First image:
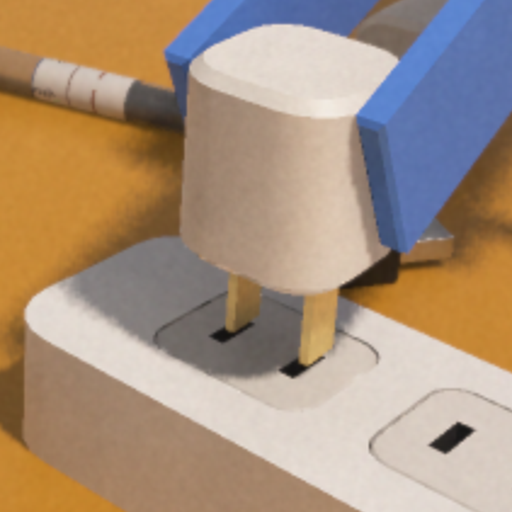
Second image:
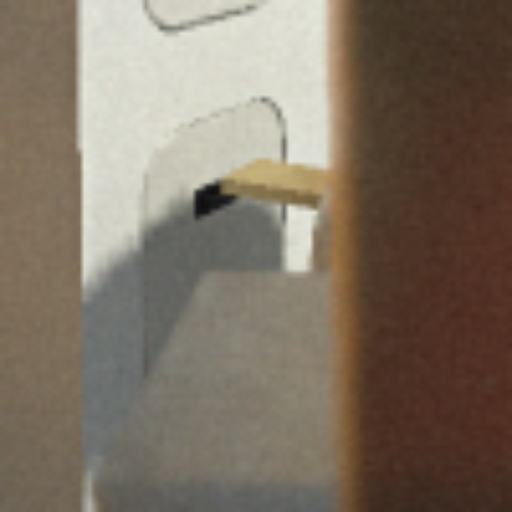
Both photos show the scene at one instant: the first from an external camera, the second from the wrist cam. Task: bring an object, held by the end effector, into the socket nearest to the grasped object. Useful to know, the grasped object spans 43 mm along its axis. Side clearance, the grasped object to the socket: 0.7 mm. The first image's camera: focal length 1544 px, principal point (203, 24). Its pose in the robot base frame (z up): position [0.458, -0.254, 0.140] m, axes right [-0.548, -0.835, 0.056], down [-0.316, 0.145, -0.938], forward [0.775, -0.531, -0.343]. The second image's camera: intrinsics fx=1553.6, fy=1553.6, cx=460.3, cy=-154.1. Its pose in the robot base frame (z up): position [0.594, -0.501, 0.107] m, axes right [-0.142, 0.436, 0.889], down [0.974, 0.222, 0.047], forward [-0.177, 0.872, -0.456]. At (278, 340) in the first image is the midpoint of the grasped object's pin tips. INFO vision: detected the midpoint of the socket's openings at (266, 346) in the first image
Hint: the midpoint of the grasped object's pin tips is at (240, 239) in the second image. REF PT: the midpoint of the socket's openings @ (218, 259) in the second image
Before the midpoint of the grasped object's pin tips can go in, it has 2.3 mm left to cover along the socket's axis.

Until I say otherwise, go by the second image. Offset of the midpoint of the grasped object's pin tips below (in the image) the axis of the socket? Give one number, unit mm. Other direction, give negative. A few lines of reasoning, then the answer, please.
Tip at (240, 239), socket at (218, 259)
Gap along the axis ≈ 2.3 mm
Pushed straight in, it lands at (220, 235)
Its miss has a component of 23.9 px up in the image
Scale that way ≈ 10.85 px/mm
Offset = 23.9 / 10.85 = 2.2 mm
Answer: -2.2
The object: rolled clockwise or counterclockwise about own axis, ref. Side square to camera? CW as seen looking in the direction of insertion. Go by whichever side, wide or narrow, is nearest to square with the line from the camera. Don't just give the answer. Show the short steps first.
Across its tip, its midline runs from (237, 167) to (242, 310)
Square to the camera, that would run from (255, 164) to (223, 316)
So it's rolled about 25° counterclockwise
Answer: Counterclockwise
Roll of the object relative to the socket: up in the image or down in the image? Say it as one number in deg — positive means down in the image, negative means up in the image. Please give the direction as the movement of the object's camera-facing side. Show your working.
Across its tip, its midline runs from (237, 167) to (242, 310)
Matched to the socket, that would run from (239, 166) to (240, 311)
So it's rolled about 3° down in the image
Answer: 3
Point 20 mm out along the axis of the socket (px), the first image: (276, 222)
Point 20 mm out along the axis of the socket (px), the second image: (400, 297)
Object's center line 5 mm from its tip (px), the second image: (284, 247)
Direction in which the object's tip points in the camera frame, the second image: [-0.89, -0.04, 0.45]
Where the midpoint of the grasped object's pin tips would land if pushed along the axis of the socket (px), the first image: (277, 353)
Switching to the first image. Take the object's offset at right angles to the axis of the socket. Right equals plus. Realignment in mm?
-1.7 mm
